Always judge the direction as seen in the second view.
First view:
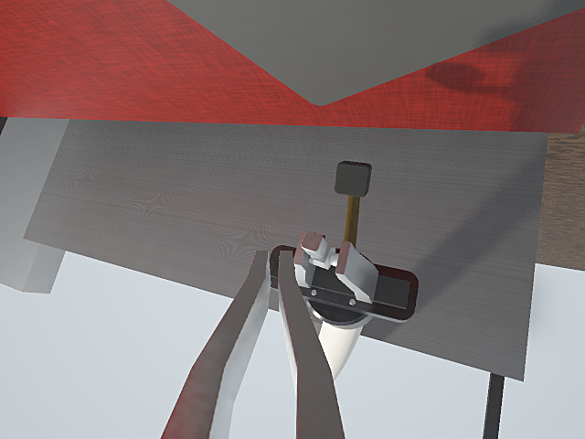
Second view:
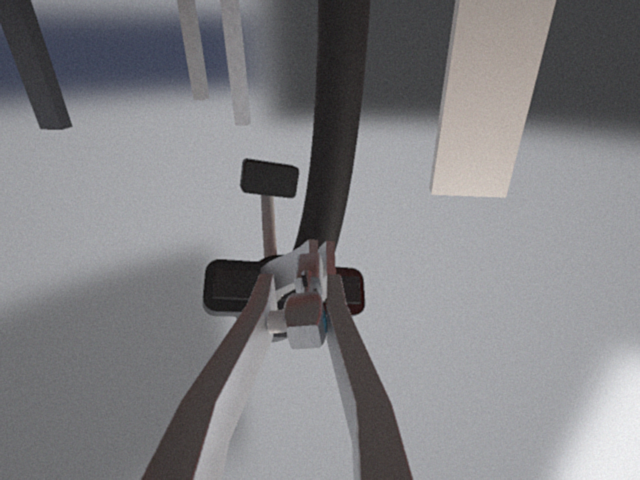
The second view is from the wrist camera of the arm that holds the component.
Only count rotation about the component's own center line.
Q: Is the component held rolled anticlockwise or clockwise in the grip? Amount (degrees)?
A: anticlockwise, 6.9°
